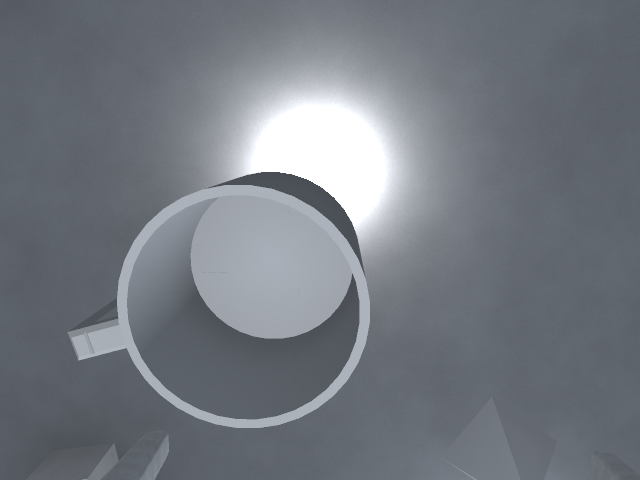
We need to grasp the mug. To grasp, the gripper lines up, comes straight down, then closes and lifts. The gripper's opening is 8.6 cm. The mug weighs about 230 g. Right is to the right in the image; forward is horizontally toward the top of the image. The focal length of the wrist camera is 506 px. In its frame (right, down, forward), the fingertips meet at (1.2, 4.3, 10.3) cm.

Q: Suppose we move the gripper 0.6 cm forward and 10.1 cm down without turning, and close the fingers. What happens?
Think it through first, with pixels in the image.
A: Open fingertips: (251, 282) and (467, 290)
Their height above the table: 5.2 cm
Way in: clear.
The fingers overlap it by 2.9 cm from their tips.
Width at the pads: 0.3 cm
Once gripped, the pads press on it head-on.
Weight: about 230 g
Center of mass: (250, 280), 4.7 cm horizontally from the middle of where it's gripped
The pads can hold that.
Answer: It's held firmly, and lifts cleanly.

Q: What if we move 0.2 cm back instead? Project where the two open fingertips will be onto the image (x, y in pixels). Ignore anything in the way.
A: (169, 449) and (589, 469)

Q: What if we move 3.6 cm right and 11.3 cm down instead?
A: (339, 289) and (544, 297)

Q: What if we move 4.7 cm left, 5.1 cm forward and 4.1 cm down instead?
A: (35, 181) and (352, 191)

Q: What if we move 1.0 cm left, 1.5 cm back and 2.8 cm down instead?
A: (170, 430) and (493, 445)

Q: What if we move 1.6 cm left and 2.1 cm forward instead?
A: (84, 344) and (518, 362)
